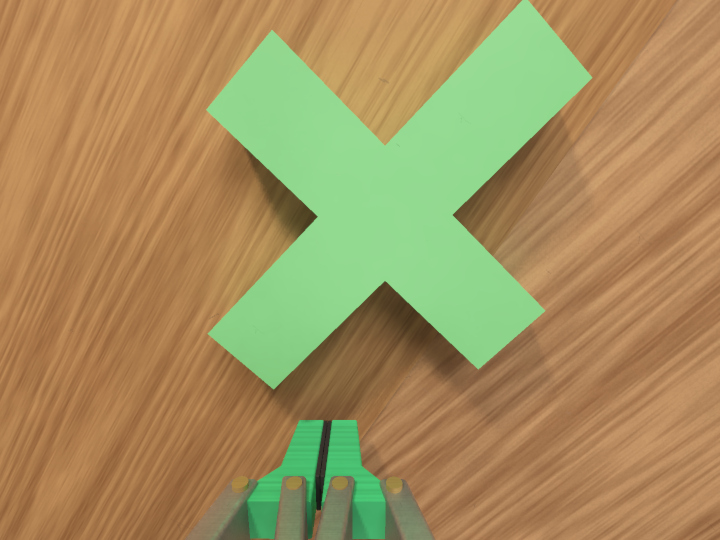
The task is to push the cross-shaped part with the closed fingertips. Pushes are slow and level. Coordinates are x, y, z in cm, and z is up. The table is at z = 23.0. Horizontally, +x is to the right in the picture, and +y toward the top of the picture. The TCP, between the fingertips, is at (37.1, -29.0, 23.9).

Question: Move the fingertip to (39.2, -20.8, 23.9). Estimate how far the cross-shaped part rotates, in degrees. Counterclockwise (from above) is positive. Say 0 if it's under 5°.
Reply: 0

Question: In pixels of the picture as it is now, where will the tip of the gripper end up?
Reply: (388, 208)

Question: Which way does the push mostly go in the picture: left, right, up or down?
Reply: up

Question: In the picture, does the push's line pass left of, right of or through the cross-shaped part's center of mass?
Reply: Through it

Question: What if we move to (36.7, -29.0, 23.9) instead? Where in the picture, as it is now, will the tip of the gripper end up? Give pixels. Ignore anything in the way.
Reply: (316, 435)

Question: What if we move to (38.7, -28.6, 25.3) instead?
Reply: (372, 453)
